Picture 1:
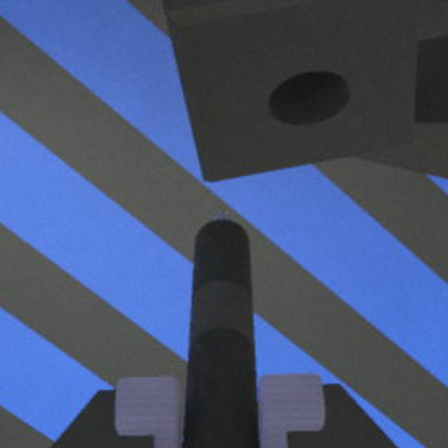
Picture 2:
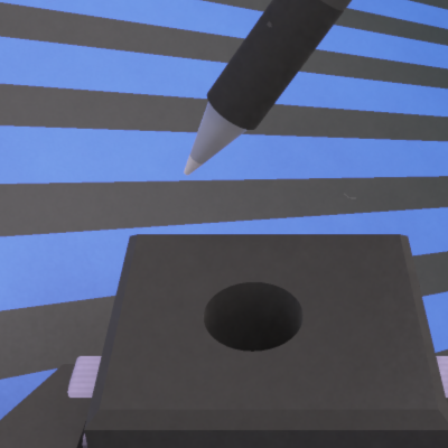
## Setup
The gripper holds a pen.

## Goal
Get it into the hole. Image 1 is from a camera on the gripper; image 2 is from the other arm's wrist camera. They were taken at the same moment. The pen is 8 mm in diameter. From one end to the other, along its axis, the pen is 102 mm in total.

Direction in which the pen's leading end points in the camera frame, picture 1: [-0.01, -0.34, 0.94]
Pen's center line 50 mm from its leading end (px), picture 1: [221, 388]
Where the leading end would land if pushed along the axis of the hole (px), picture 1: [212, 154]

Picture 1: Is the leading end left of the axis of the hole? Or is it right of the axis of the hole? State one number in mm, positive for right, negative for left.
-16.6
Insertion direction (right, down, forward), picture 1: [-0.15, -0.80, 0.58]
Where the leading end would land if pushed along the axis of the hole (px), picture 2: [190, 237]
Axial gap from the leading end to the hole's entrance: 11.2 mm
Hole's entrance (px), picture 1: [309, 99]
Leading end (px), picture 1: [222, 212]
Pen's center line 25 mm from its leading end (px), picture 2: [289, 30]
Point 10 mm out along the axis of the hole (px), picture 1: [322, 151]
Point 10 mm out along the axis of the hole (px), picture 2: [252, 254]
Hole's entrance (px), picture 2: [253, 314]

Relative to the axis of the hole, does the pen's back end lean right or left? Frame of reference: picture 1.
Left

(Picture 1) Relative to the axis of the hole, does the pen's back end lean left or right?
Left
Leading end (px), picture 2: [186, 173]

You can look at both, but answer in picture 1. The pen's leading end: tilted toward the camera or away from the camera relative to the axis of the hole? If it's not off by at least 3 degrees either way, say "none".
Away

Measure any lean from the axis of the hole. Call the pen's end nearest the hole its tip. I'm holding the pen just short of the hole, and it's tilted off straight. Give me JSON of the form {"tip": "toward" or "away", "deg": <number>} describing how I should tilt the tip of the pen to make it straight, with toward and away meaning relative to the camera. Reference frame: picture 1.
{"tip": "toward", "deg": 34}

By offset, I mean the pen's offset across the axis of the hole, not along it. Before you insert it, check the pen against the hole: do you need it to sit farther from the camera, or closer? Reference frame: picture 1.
Closer
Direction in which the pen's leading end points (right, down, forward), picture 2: [-0.56, 0.71, 0.42]

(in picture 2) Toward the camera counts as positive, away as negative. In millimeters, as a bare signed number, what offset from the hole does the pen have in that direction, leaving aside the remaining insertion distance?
-17.0

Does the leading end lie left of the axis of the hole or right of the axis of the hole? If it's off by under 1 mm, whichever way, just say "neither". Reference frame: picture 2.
Left

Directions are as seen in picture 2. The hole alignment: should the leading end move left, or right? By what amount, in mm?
Right, 8.1 mm
